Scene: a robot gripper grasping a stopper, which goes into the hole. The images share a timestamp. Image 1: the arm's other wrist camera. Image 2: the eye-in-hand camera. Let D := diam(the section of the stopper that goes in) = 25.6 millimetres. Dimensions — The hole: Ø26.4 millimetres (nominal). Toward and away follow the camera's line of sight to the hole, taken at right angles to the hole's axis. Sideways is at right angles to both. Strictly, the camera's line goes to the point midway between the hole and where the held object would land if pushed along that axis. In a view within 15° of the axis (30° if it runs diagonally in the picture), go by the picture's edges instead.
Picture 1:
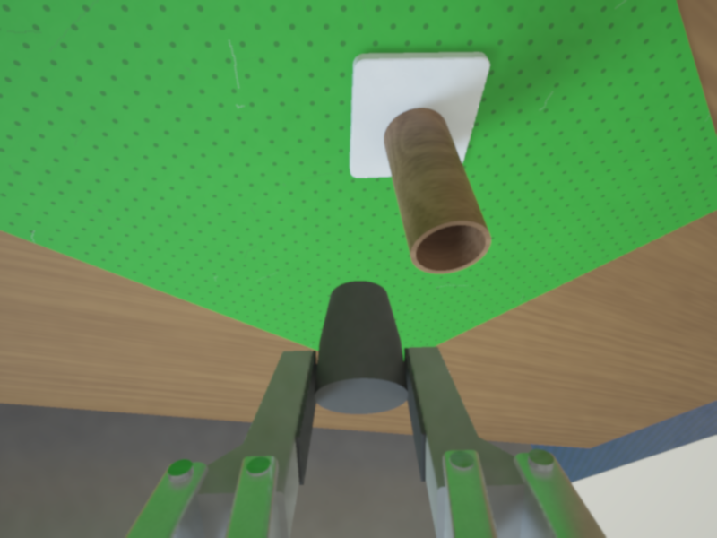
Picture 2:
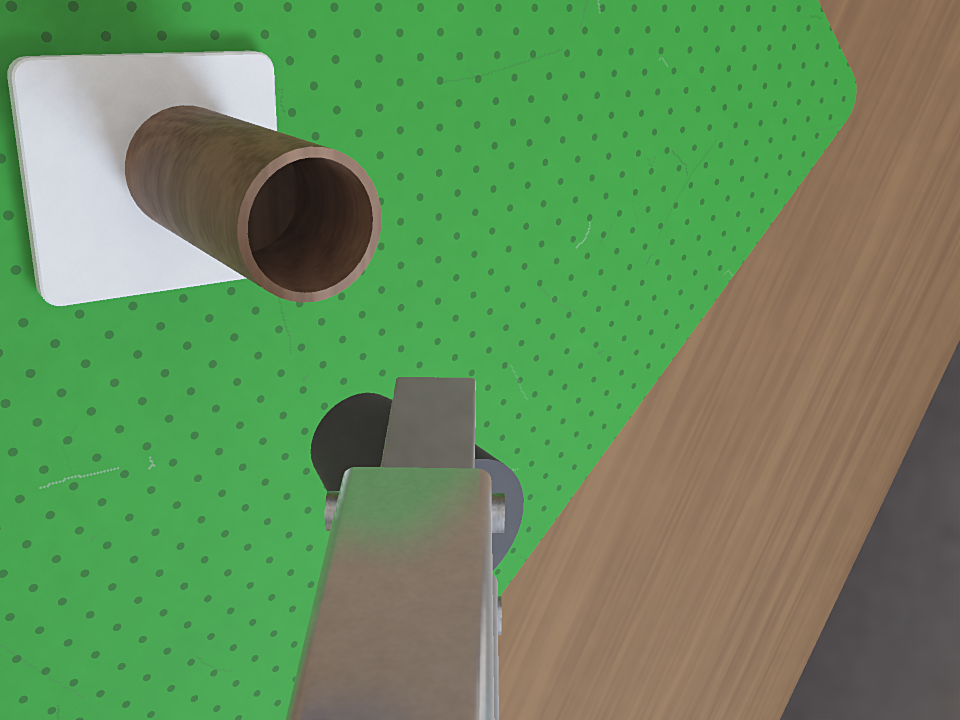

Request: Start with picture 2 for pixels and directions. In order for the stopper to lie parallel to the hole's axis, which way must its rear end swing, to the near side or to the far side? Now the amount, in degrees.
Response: Near side, 4 degrees

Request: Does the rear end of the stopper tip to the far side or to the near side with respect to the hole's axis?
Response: Far side

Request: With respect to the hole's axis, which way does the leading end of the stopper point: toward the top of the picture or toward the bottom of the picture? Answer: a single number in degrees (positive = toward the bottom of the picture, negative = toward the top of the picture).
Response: -4

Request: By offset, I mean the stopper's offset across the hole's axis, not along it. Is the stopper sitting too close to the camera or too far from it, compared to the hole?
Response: Too far

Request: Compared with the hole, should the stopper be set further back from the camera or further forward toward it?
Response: Further forward
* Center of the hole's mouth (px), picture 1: [450, 249]
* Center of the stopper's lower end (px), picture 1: [359, 297]
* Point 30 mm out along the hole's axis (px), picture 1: [472, 317]
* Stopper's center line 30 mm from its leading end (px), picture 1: [361, 382]
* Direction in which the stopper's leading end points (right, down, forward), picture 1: [-0.02, -0.79, 0.61]
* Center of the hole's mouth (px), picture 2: [312, 226]
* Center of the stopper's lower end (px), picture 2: [356, 439]
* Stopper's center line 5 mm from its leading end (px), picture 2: [369, 451]
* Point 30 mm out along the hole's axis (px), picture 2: [390, 261]
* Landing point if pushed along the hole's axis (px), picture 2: [311, 404]
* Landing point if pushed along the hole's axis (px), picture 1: [352, 252]
